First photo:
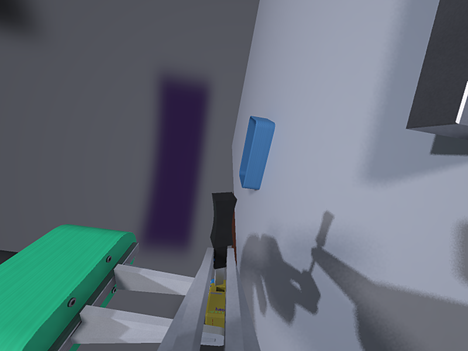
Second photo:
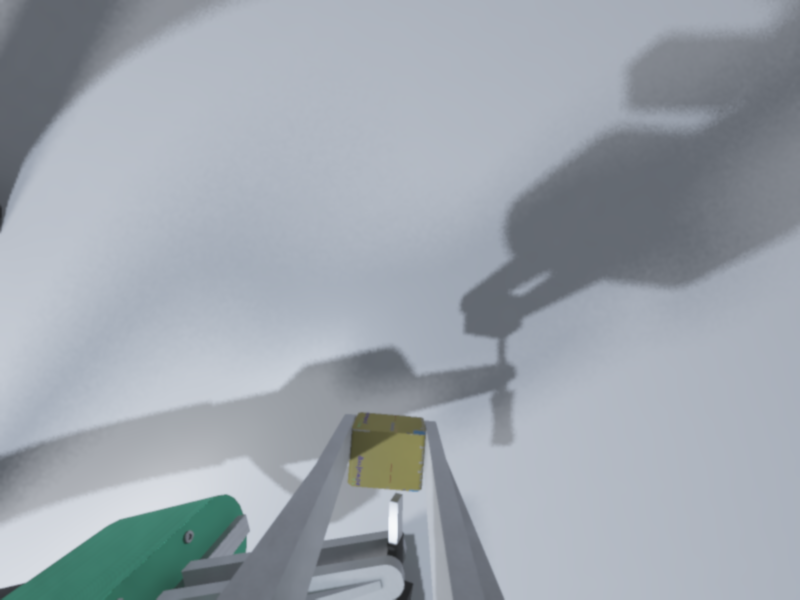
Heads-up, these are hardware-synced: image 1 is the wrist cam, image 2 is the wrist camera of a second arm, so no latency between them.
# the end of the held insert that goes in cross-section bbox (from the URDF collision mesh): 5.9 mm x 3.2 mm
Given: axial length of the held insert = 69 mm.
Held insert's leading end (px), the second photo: (396, 497)
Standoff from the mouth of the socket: 6 mm
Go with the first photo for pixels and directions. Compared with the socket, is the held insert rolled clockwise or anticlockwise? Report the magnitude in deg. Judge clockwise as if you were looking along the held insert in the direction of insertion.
Can't tell exactly from this view: probably between 13° anticlockwise and 40° anticlockwise. A closer look or another angle would help.
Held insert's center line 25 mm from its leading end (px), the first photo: (220, 255)
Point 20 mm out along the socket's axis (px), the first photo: (221, 268)
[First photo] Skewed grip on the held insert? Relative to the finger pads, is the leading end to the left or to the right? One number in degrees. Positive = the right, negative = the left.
-1
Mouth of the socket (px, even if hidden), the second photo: (397, 480)
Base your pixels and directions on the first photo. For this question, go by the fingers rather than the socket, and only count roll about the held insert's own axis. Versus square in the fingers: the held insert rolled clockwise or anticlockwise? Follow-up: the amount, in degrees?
Unclear from this view: somewhere between 11° anticlockwise and 38° anticlockwise. A closer look or another angle would help.
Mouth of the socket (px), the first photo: (220, 288)
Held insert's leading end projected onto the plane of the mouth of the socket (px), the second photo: (397, 482)
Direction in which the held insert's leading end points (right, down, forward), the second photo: [0.02, -1.00, 0.00]
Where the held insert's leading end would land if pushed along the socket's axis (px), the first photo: (218, 288)
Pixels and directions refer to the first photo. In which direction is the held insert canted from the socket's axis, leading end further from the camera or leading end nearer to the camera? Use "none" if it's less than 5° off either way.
none
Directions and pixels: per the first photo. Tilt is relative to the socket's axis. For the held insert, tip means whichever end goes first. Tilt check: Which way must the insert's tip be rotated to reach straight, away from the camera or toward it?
The tip must be rotated 3° away from the camera.
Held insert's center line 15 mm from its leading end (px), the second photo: (395, 536)
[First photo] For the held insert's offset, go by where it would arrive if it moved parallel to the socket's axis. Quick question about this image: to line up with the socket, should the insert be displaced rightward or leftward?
It should be displaced rightward.
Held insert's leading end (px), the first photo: (218, 283)
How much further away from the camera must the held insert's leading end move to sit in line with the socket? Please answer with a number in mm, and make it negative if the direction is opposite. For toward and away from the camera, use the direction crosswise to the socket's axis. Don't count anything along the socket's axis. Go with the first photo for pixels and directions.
0
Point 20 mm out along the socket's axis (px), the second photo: (393, 532)
